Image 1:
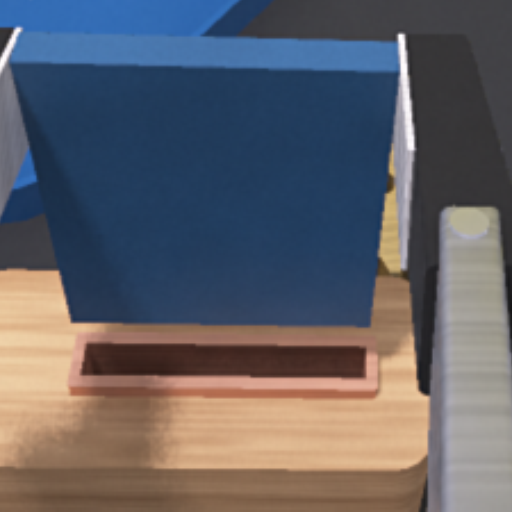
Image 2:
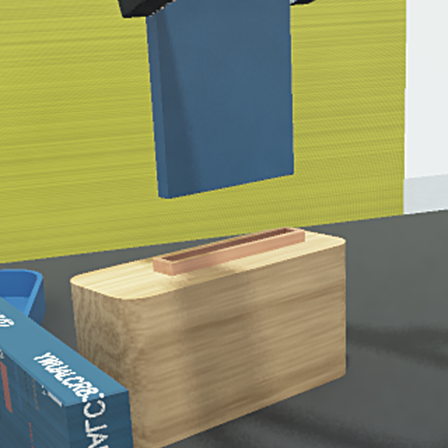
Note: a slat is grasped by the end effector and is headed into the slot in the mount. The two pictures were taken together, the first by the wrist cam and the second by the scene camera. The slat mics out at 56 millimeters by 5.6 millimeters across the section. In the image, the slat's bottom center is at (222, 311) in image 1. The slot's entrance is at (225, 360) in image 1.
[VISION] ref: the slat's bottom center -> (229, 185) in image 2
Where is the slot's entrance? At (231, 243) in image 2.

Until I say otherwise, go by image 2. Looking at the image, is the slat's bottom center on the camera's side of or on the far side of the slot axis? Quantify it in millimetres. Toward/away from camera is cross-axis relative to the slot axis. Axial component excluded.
0 mm
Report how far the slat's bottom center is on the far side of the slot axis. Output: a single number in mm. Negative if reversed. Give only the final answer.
0
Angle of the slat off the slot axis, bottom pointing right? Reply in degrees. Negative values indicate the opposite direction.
0
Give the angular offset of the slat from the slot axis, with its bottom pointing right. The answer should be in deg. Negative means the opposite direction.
0
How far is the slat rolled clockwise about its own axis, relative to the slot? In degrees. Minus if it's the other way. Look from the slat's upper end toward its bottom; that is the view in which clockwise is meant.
0
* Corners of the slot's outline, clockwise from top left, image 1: (86, 342), (366, 346), (366, 378), (80, 375)
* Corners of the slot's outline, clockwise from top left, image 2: (160, 258), (284, 228), (297, 230), (172, 261)
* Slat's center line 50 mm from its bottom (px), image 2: (222, 31)
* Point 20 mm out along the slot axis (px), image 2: (229, 186)
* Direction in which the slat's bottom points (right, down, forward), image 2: [0.05, 0.94, 0.32]
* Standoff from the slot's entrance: 20 mm
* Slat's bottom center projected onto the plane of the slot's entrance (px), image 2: (231, 243)
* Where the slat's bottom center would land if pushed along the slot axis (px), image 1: (225, 360)
